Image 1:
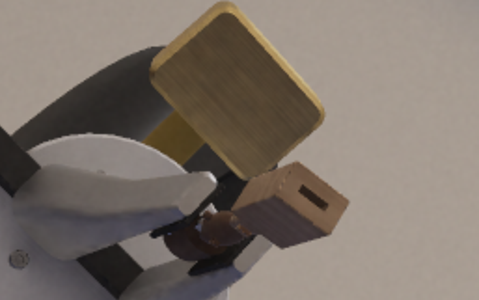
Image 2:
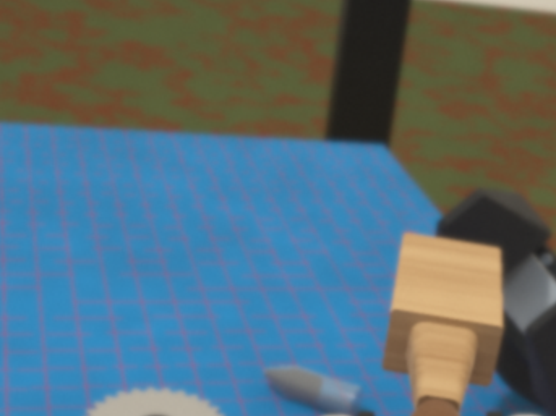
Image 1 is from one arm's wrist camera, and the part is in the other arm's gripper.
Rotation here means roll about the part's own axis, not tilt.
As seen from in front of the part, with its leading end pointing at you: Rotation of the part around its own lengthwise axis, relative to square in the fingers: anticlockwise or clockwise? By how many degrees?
11 deg anticlockwise
